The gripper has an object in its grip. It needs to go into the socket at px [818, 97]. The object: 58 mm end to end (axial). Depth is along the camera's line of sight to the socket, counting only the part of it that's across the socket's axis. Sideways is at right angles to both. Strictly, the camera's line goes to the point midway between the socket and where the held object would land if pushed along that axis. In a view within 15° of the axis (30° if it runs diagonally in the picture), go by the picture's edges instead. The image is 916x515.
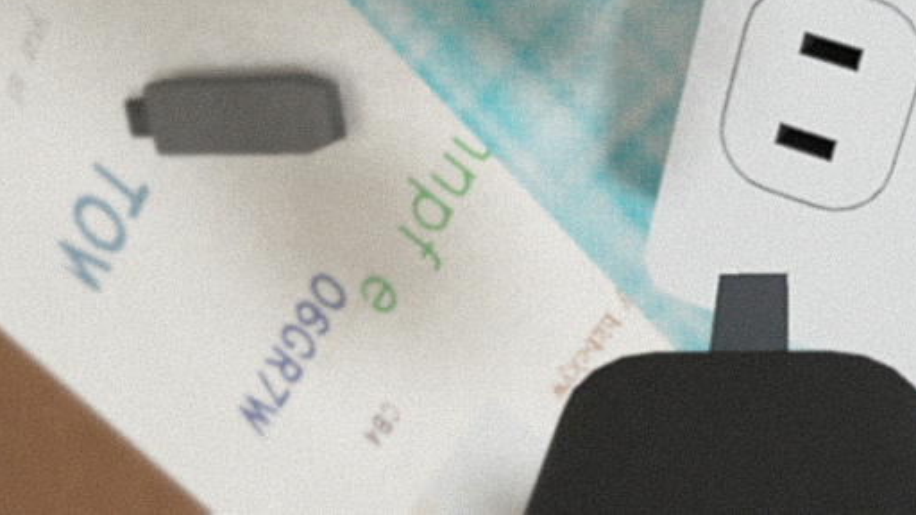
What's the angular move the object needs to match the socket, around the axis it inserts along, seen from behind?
15 degrees clockwise

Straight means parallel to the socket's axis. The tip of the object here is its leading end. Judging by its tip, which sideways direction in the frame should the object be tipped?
Right

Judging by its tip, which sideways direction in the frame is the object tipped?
Left

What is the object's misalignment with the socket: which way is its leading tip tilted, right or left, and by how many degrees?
Left, 13 degrees

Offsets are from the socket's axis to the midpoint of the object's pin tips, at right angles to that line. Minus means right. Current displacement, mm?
-7.3 mm

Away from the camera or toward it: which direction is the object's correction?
Toward the camera.
